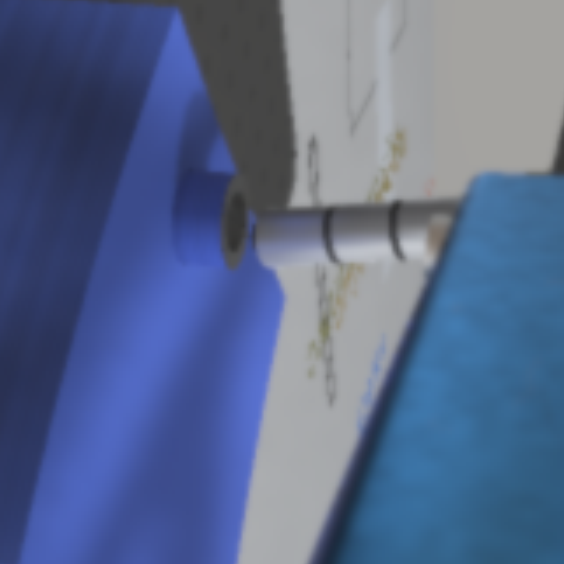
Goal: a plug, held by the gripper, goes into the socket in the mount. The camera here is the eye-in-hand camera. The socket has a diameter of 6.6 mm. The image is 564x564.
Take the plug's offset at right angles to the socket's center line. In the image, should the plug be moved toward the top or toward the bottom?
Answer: Top

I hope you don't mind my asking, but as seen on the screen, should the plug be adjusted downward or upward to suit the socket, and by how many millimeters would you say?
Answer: Upward, 1.6 mm

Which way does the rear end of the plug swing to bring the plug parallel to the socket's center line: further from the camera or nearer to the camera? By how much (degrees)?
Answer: Further, 11 degrees

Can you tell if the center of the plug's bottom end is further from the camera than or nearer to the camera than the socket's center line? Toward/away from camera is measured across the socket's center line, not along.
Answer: Further

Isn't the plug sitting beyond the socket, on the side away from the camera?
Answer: Yes
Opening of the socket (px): (235, 221)
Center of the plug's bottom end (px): (260, 238)
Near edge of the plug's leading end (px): (251, 238)
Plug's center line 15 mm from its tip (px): (386, 230)
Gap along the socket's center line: 1.6 mm
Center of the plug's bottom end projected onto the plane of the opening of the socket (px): (246, 237)
